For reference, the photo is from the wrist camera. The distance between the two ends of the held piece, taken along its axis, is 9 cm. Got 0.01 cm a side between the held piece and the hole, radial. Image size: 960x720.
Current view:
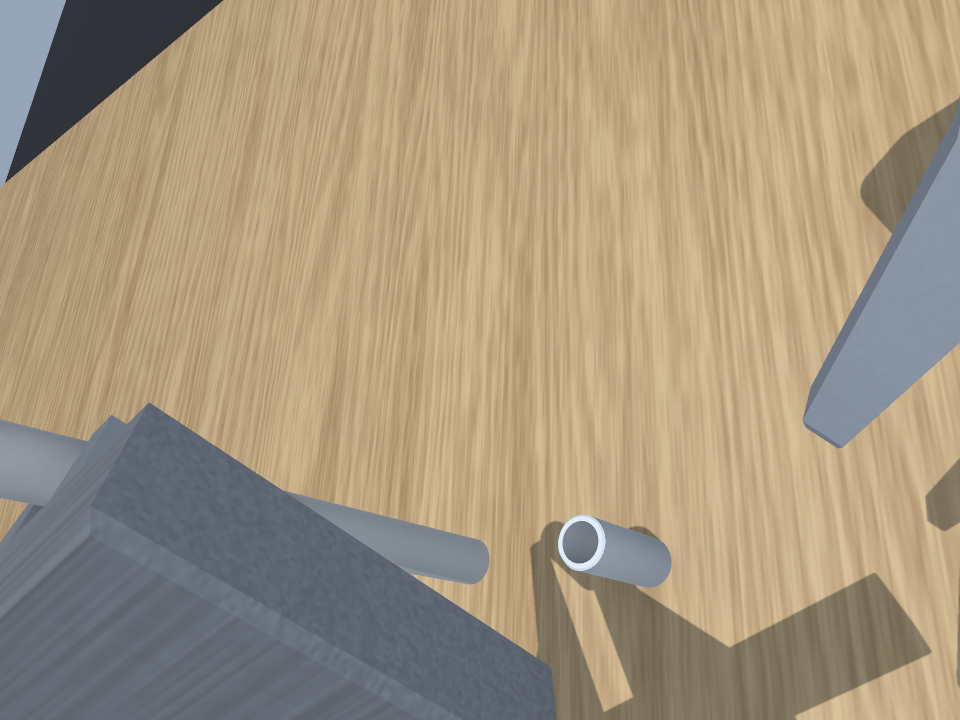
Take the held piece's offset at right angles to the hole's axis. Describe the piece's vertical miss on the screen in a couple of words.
Too far down
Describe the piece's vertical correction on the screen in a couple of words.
Move it up
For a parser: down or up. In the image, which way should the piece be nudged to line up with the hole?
up
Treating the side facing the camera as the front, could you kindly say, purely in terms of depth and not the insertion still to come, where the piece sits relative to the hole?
Behind it
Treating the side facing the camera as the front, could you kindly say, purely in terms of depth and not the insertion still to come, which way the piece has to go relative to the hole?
Toward the front
